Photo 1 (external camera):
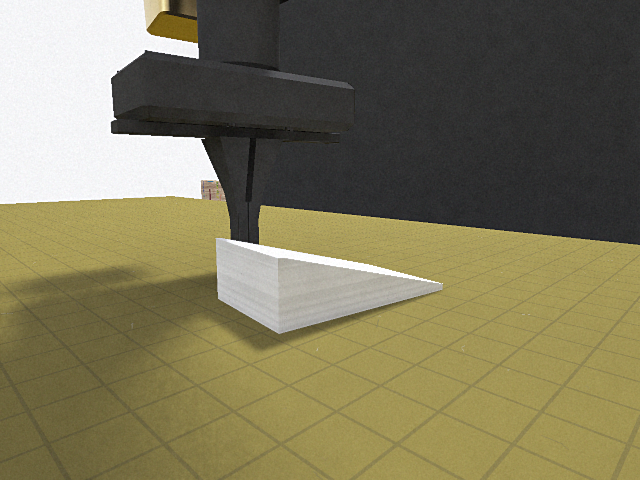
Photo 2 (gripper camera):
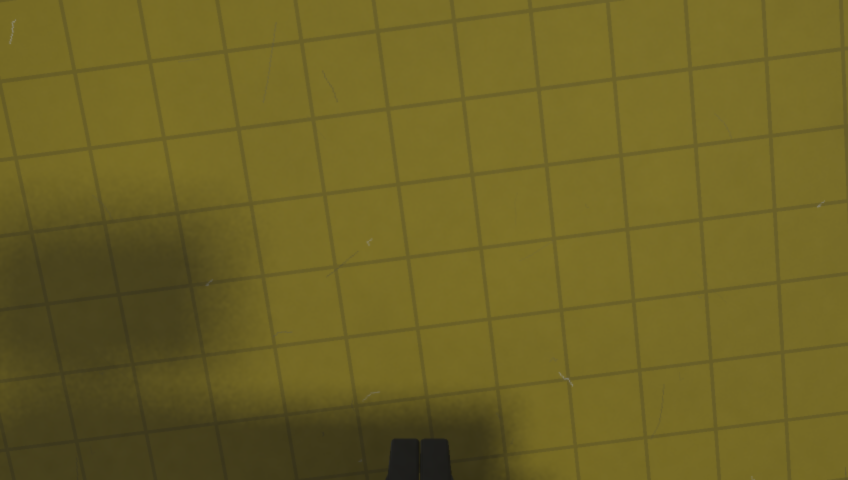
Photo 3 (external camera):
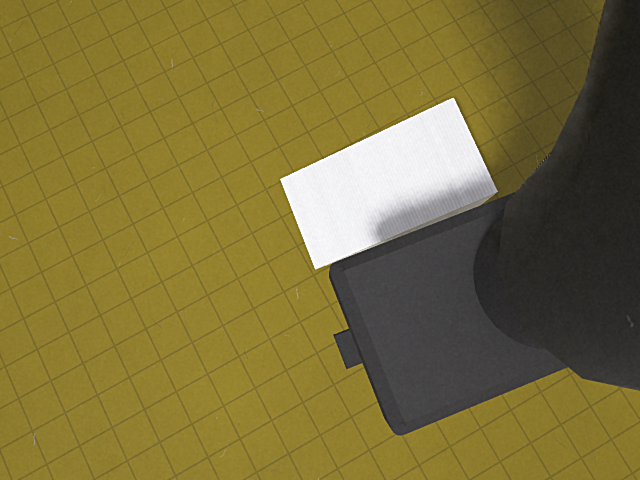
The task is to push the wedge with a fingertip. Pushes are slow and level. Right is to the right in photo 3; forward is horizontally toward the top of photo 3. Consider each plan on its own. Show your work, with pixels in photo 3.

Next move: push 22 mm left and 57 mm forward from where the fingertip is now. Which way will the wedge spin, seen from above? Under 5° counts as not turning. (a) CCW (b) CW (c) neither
Center of mass: (404, 179)
Path: (458, 296) to (410, 186)
The line of the push goes through the center of mass.
That leaves almost no lever to turn it.
Answer: c

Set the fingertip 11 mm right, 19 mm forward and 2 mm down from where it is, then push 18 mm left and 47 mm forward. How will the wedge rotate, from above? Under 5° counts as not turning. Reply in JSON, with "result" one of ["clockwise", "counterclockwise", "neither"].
Center of mass: (404, 179)
Path: (476, 259) to (436, 170)
Looking along the push, its line passes 16 mm right of the center of mass.
Pushing on the right turns it counterclockwise.
Answer: {"result": "counterclockwise"}

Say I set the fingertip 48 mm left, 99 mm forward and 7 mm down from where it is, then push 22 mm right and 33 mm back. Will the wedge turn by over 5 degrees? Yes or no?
Center of mass: (404, 179)
Path: (357, 115) to (399, 174)
The line of the push goes through the center of mass.
That leaves almost no lever to turn it.
Answer: No

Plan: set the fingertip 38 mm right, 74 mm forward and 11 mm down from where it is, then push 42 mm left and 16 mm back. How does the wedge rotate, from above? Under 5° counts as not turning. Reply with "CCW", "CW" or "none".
Center of mass: (404, 179)
Path: (515, 161) to (439, 190)
Looking along the push, its line passes 11 mm left of the center of mass.
Pushing on the left turns it clockwise.
Answer: CW

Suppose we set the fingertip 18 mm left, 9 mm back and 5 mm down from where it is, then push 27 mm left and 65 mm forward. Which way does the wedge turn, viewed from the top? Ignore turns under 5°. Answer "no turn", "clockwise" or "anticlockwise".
Center of mass: (404, 179)
Path: (420, 314) to (364, 189)
Looking along the push, its line passes 22 mm left of the center of mass.
Pushing on the left turns it clockwise.
Answer: clockwise
